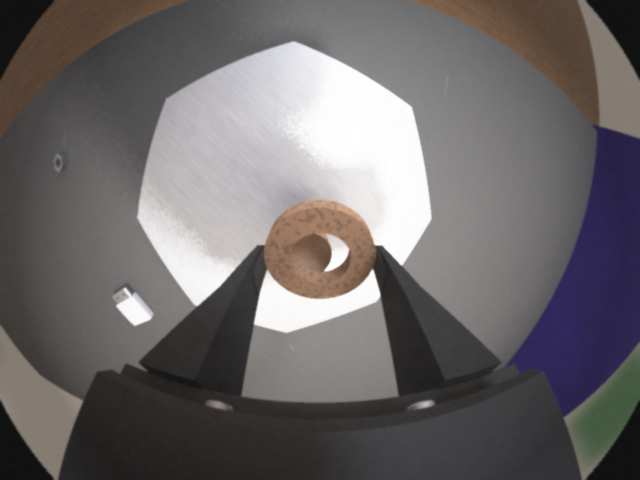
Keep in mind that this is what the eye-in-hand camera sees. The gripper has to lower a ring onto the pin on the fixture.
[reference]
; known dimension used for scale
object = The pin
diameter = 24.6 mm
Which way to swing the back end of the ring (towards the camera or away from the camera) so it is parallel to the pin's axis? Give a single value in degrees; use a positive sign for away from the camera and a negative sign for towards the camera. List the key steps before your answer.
Leading end at (319, 249)
10 mm back along its center line: (319, 262)
If it were straight, that would be at (323, 260)
The difference has a component of 1.3 px away from the camera
At about 2.06 px/mm, that's 1.3 / 2.06 = 0.6 mm
Its back end leans asin(0.6 / 10) = 3° that way, so its leading end points towards the camera
Answer: -3
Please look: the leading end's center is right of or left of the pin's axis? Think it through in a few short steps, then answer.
Leading end at (319, 249), pin at (306, 256)
Gap along the axis ≈ 4.1 mm
Pushed straight on, it lands at (318, 244)
Its miss has a component of 14.4 px right
Scale that way ≈ 2.14 px/mm
Offset = 14.4 / 2.14 = 6.7 mm
Answer: Right
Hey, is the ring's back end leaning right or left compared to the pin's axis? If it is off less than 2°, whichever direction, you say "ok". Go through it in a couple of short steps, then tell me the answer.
Leading end at (319, 249)
10 mm back along its center line: (319, 262)
If it were straight, that would be at (323, 260)
The difference has a component of 4.0 px left
At about 2.45 px/mm, that's 4.0 / 2.45 = 1.6 mm
Its back end leans asin(1.6 / 10) = 9° that way, so its leading end points right
Answer: Left
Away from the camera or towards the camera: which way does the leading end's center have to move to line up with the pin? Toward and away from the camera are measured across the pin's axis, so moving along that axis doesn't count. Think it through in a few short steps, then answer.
Leading end at (319, 249), pin at (306, 256)
Gap along the axis ≈ 4.1 mm
Pushed straight on, it lands at (318, 244)
Its miss has a component of 8.5 px towards the camera
Scale that way ≈ 1.86 px/mm
Offset = 8.5 / 1.86 = 4.6 mm
Answer: Away
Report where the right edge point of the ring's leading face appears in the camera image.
(371, 240)
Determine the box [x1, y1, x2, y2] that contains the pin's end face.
[280, 233, 332, 277]
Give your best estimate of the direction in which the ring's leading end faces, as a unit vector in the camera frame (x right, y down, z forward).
[0.00, -0.52, 0.86]
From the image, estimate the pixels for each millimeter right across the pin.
2.1
